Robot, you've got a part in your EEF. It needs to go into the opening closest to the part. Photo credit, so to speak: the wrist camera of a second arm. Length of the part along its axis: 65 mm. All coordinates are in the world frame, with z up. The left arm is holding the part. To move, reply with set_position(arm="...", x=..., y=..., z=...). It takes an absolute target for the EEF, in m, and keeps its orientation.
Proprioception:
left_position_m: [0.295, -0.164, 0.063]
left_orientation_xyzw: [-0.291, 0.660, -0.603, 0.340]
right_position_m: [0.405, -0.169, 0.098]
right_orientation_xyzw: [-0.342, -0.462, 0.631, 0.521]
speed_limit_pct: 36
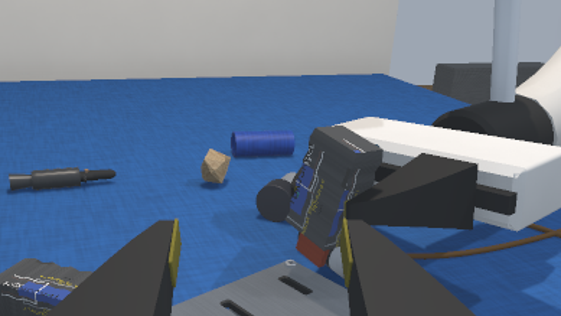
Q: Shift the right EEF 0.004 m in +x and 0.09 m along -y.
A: set_position(arm="right", x=0.409, y=-0.259, z=0.098)
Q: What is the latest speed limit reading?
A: 36%
